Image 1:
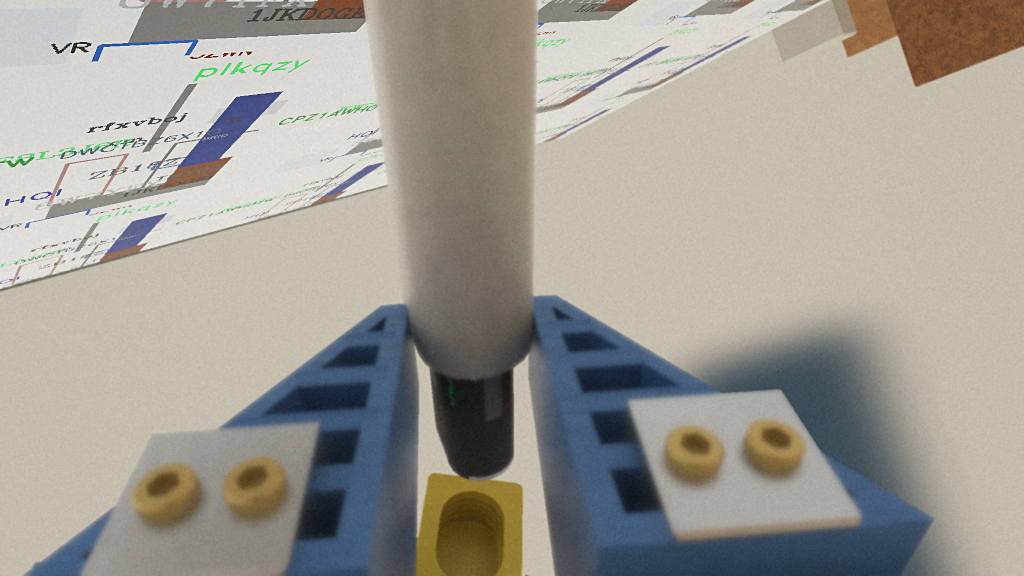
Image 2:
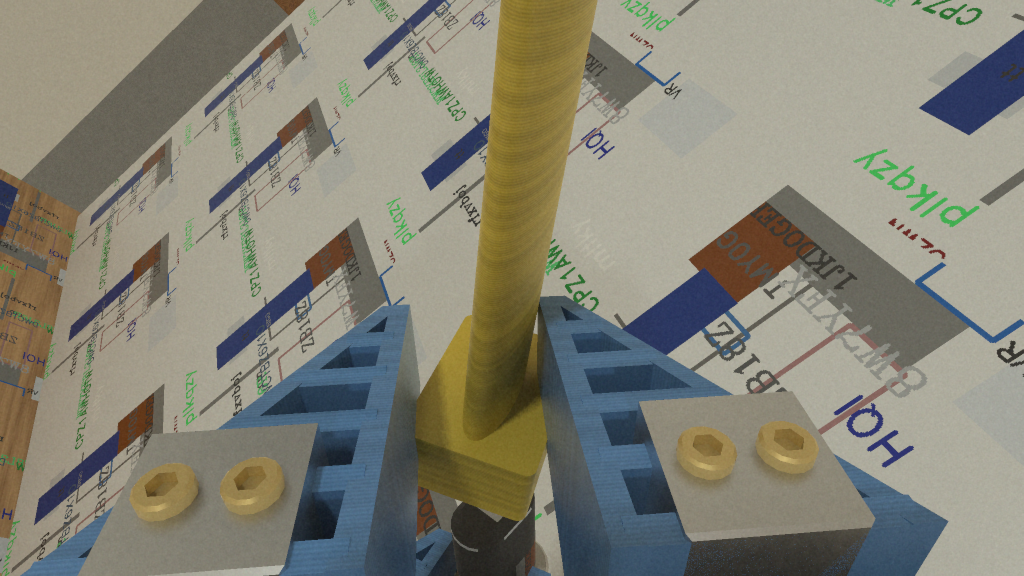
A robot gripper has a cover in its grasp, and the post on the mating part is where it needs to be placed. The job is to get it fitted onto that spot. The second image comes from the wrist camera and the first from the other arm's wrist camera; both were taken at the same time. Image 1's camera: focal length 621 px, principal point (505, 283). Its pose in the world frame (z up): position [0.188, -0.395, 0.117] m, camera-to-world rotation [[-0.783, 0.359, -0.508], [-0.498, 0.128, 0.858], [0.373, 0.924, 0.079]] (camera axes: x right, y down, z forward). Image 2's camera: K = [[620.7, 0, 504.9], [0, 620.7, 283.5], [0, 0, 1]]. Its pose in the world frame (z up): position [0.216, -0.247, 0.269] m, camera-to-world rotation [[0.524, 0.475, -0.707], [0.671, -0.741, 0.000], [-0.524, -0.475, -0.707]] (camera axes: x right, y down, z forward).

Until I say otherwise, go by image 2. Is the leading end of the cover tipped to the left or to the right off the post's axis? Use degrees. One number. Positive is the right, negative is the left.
-7.9

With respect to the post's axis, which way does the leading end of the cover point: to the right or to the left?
left

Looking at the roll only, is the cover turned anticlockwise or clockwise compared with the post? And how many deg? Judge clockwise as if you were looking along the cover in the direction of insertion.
anticlockwise, 22.3°

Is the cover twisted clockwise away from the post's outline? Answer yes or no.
No

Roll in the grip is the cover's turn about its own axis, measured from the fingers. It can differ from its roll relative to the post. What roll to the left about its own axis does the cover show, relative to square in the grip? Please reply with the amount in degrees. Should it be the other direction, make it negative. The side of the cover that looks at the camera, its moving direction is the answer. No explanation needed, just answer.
22.5

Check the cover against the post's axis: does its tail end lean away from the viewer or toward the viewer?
toward

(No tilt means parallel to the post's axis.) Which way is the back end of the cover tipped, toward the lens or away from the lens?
Toward the lens

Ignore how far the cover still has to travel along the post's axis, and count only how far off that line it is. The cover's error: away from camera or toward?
Toward the camera.
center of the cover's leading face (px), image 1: (471, 534)
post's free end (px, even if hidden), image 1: (474, 444)
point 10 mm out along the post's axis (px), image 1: (476, 477)
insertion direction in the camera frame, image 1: [-0.01, -0.83, -0.56]
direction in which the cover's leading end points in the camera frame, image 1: [0.14, -0.83, -0.54]
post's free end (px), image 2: (492, 502)
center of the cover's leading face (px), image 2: (489, 432)
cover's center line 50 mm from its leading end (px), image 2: (523, 205)
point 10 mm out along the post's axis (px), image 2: (490, 472)
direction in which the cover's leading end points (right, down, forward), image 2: [-0.11, 0.77, 0.63]
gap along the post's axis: 26 mm
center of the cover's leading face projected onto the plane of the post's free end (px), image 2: (495, 514)
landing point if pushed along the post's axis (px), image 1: (465, 455)
